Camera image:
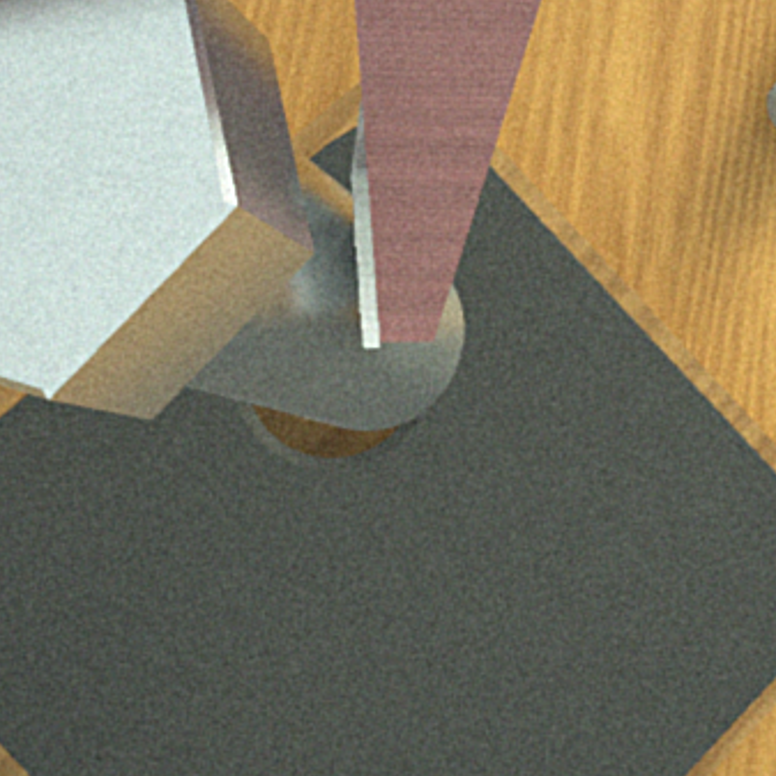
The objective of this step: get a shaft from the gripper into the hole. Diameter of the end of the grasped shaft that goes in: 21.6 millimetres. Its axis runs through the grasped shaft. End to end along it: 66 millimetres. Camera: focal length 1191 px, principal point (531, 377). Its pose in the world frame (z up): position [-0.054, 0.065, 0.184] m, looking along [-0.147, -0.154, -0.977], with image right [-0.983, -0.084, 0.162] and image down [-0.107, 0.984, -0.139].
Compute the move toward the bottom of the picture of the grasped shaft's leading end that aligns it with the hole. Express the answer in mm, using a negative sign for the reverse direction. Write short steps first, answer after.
Lower end at (376, 337), hole at (332, 371)
Gap along the axis ≈ 28.4 mm
Pushed straight in, it lands at (369, 373)
Its miss has a component of 0.3 px toward the bottom of the picture
Scale that way ≈ 7.29 px/mm
Offset = 0.3 / 7.29 = 0.0 mm
So: 0.0

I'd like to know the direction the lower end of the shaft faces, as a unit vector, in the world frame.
[-0.36, -0.03, -0.93]

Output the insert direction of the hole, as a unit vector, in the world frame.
[0.00, 0.00, -1.00]

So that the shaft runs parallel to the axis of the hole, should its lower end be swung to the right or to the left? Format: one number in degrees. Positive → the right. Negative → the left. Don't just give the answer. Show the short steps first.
Lower end at (376, 337)
50 mm back along its center line: (145, 219)
If it were straight, that would be at (399, 216)
The difference has a component of 257.3 px to the left
At about 14.23 px/mm, that's 257.3 / 14.23 = 18.1 mm
Its rear end leans asin(18.1 / 50) = 21° that way, so its lower end points to the right
So: -21

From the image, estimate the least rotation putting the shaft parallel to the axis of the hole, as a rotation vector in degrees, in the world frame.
[2, -21, 0]
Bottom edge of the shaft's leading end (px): (374, 414)
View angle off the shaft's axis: 22°
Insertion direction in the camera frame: [-0.16, 0.14, 0.98]
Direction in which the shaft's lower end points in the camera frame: [0.21, 0.14, 0.97]
